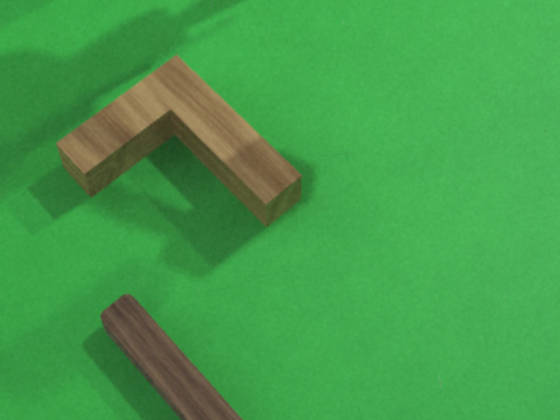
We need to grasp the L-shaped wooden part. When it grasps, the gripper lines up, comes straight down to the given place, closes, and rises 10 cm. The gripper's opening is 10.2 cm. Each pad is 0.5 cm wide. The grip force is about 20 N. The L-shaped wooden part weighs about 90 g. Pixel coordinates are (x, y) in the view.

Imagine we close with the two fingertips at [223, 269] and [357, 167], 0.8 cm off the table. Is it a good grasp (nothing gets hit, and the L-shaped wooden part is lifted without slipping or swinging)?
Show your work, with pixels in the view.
Way in: clear.
Between the pads: nothing. They close 0.5 cm to the side of it.
Answer: No.
